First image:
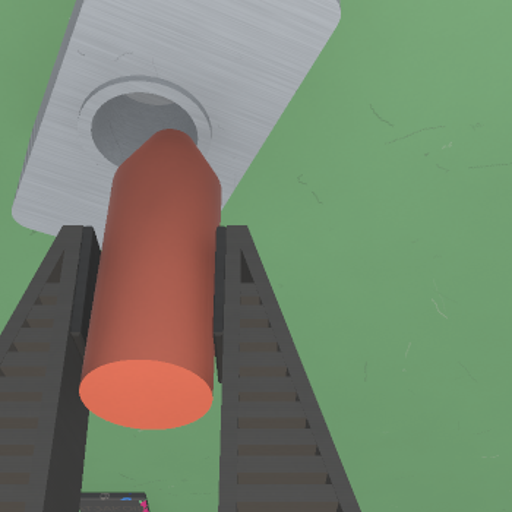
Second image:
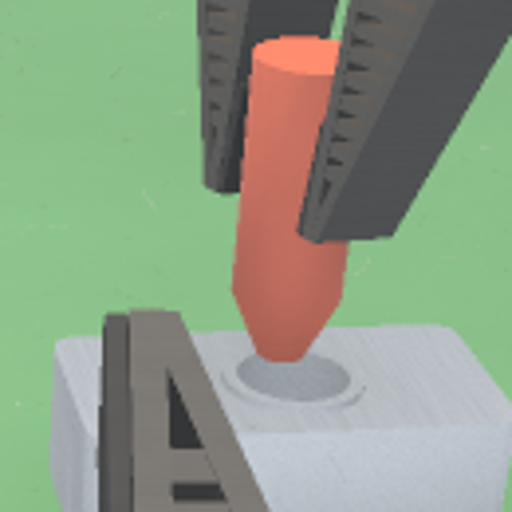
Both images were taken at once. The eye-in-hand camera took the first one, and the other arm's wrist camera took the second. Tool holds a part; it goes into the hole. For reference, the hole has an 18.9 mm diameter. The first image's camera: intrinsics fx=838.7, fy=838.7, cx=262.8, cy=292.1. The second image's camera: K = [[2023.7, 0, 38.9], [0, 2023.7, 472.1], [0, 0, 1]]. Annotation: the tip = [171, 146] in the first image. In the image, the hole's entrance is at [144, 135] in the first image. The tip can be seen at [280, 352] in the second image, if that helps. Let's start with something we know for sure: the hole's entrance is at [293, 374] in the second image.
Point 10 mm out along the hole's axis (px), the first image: [139, 174]
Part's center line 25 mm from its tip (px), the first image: [160, 253]
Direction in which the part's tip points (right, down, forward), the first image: [0.00, -0.78, 0.62]
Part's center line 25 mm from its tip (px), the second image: [295, 213]
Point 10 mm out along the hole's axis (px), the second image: [299, 320]
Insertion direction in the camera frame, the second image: [-0.04, 0.87, 0.49]
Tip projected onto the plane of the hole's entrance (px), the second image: [278, 362]
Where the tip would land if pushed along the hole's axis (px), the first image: [172, 139]
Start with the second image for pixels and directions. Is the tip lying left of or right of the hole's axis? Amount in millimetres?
2.7 mm left
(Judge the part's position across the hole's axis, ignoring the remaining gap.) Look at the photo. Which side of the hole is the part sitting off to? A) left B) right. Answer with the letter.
A
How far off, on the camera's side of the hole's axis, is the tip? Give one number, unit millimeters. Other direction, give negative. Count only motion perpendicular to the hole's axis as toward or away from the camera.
-4.1
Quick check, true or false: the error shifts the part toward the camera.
False
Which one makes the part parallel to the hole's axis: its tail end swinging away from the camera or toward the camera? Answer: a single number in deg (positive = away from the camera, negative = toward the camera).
0
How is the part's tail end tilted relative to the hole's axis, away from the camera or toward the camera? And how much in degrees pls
0°
